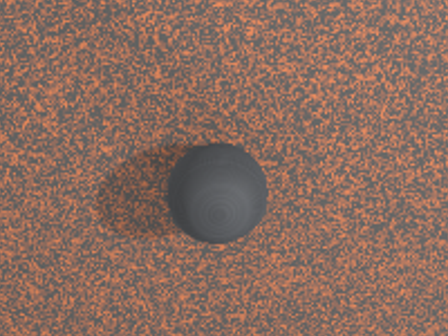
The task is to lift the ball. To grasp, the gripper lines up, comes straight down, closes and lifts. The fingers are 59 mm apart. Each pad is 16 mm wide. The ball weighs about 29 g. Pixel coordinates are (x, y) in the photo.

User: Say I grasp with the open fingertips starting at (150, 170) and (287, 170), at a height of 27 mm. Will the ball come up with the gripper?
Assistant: Yes
